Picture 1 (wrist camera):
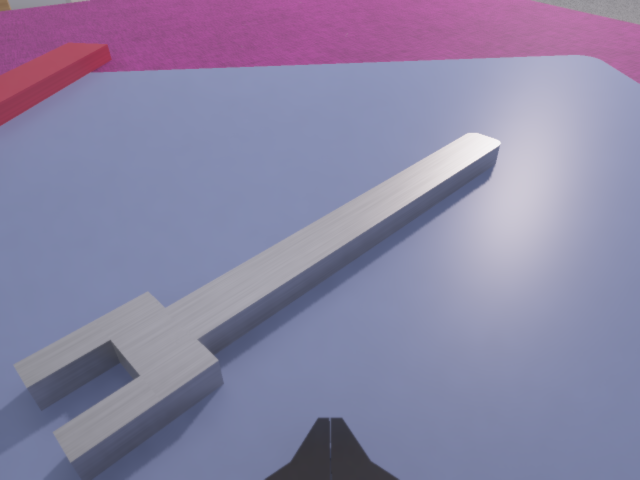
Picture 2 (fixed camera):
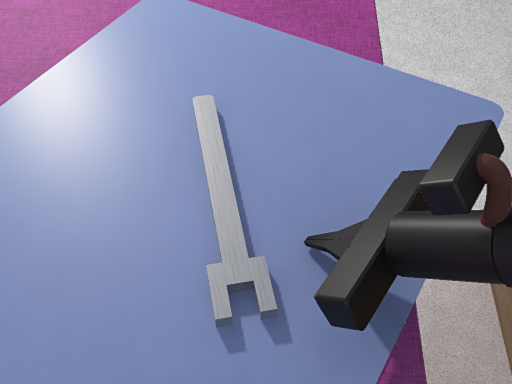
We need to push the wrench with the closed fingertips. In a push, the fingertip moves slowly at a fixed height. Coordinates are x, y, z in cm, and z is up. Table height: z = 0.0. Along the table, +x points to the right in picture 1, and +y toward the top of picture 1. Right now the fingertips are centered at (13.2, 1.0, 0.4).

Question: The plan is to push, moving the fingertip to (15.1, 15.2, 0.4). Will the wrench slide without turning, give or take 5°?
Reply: No.

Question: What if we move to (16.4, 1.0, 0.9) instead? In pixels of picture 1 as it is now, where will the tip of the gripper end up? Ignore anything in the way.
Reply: (440, 412)

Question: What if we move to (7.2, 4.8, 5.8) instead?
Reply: (127, 207)

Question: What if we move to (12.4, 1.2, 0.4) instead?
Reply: (306, 418)
